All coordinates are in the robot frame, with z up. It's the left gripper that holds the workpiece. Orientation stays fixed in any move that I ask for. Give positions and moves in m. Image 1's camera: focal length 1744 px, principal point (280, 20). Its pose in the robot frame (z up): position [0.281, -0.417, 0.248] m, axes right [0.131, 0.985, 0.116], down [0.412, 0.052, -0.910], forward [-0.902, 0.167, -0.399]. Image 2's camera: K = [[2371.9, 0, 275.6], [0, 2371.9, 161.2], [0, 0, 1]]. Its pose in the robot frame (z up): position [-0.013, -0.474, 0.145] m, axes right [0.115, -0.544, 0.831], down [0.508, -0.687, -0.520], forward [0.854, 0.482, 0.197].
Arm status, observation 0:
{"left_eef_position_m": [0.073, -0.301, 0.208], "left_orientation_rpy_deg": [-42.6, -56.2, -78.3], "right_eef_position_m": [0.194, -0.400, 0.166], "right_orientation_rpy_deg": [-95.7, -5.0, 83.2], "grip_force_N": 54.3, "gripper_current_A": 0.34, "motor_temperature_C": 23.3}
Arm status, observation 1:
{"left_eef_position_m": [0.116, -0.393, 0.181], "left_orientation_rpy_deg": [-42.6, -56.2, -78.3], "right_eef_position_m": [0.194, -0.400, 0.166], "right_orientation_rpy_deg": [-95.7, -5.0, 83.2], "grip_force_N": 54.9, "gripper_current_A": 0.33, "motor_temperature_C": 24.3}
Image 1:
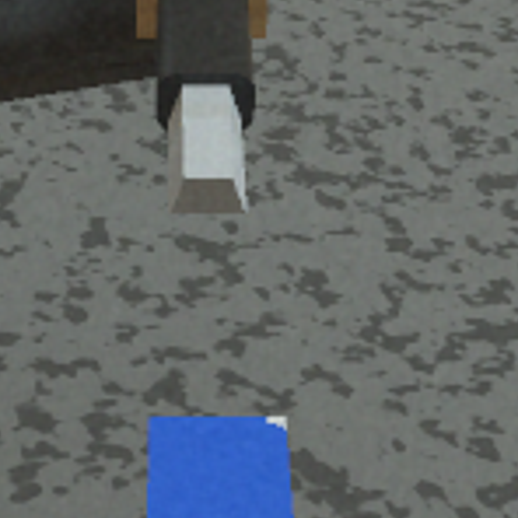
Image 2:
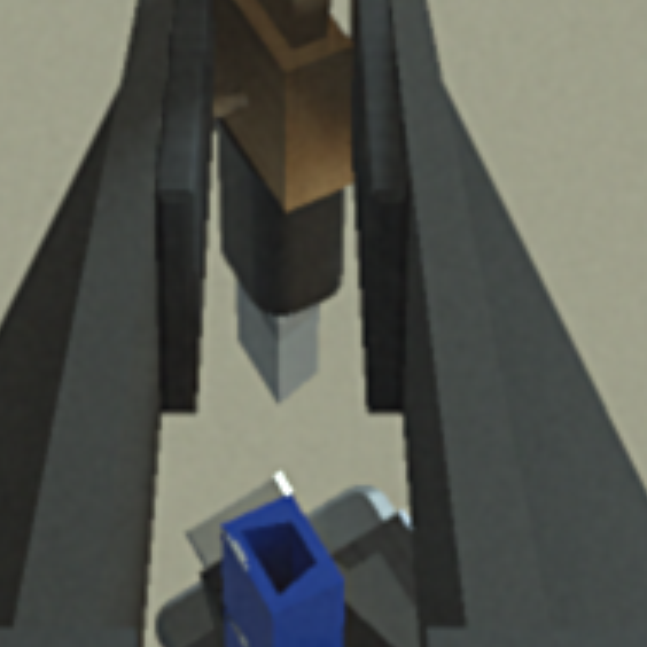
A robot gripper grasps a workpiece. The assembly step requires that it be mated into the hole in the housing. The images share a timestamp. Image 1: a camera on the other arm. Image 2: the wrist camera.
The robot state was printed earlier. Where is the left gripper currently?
[0.116, -0.393, 0.181]
